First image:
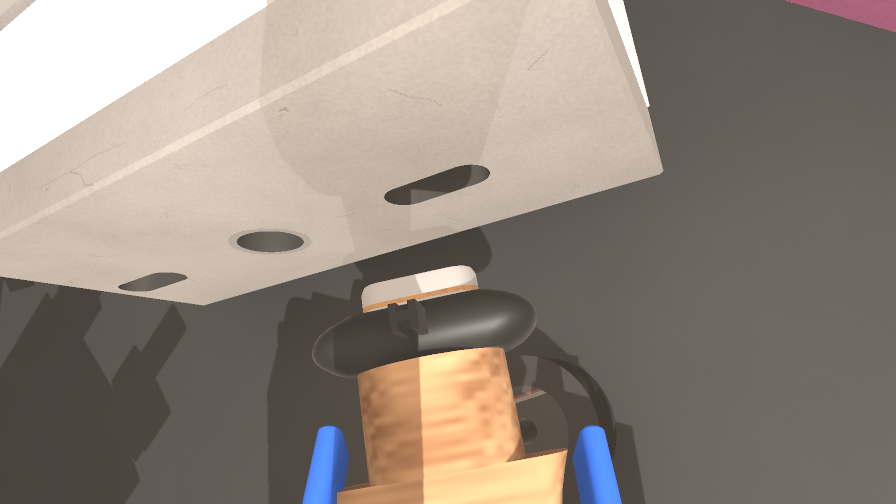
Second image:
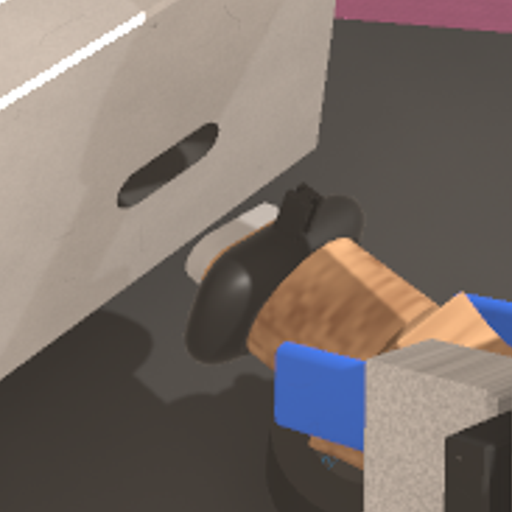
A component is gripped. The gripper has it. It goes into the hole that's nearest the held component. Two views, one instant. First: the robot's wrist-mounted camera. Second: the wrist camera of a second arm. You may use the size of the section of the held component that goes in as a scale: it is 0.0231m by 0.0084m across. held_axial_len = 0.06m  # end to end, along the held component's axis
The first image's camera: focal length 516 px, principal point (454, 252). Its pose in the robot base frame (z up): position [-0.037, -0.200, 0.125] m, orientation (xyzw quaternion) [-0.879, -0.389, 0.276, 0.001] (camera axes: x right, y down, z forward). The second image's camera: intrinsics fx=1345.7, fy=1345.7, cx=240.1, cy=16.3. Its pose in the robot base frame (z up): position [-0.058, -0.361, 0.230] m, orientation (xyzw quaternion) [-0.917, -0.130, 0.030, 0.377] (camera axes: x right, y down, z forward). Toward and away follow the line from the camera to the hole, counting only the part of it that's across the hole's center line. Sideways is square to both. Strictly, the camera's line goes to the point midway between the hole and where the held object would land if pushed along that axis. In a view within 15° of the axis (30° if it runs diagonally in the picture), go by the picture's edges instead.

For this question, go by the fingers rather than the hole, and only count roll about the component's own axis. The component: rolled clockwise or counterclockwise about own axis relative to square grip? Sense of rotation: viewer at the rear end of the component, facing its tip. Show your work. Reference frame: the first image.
Across its tip, its midline runs from (365, 291) to (470, 268)
Square in the fingers, that would run from (363, 289) to (471, 271)
So it's rolled about 9° counterclockwise
Final answer: counterclockwise
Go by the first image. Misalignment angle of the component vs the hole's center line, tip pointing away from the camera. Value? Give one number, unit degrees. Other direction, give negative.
2
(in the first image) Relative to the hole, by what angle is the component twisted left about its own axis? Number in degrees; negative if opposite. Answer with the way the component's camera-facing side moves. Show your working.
Across its tip, its midline runs from (365, 291) to (470, 268)
Matched to the hole, that would run from (374, 295) to (464, 263)
So it's rolled about 20° right
Final answer: -20
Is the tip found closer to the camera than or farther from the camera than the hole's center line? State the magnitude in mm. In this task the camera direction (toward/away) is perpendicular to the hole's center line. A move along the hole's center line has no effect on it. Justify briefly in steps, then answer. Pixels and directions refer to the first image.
The first image: tip at (417, 280), hole at (435, 186)
The second image: tip at (228, 236), hole at (169, 165)
Let g be the gap along the axis, d the offset away from the first image's camera, and s the offset to the right in the first image
s ≈ -5.5 mm
In the first image it looks 18.0 mm out along the axis: 0.91 g + 0.42 d + 0.01 s = 18.0
In the second image it looks 2.2 mm across the axis (down is positive): 0.84 d - 0.54 s = 2.2
Solving: g = 20.3 mm, d = -0.9 mm
Final answer: 0.9 mm closer
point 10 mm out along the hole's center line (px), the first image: (440, 230)
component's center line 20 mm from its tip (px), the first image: (433, 382)
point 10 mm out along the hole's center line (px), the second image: (206, 198)
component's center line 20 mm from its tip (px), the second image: (318, 307)
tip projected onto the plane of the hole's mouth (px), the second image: (151, 165)
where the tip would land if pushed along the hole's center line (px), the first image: (409, 186)
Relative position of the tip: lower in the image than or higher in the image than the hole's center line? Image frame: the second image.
lower
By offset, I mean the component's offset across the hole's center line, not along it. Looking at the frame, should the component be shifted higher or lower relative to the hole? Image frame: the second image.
Higher
